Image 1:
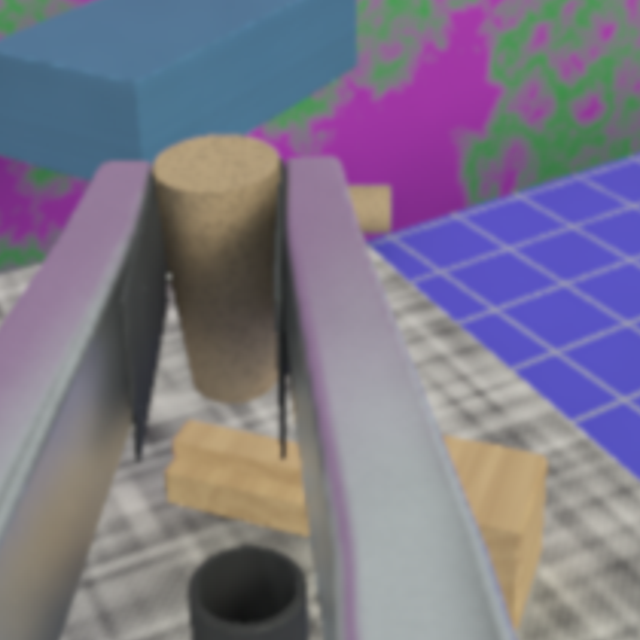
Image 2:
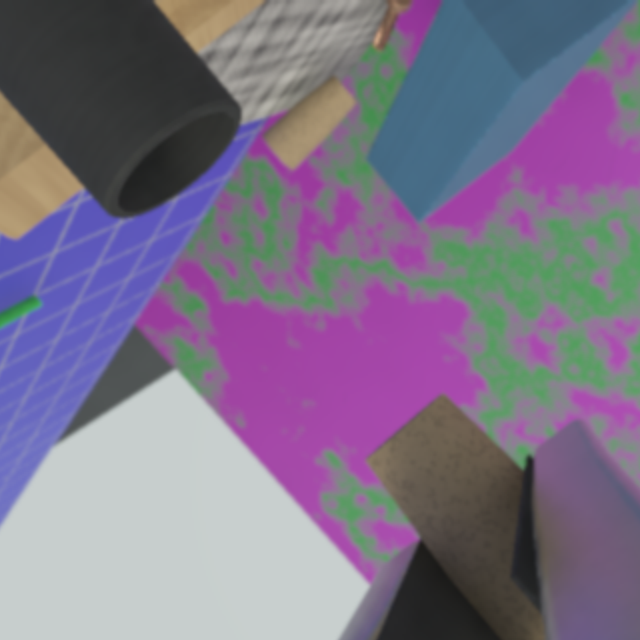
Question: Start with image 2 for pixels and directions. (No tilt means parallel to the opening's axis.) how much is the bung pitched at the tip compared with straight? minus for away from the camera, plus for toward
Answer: -2°
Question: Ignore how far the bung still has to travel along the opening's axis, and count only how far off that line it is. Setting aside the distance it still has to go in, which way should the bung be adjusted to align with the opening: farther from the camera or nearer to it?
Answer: Nearer
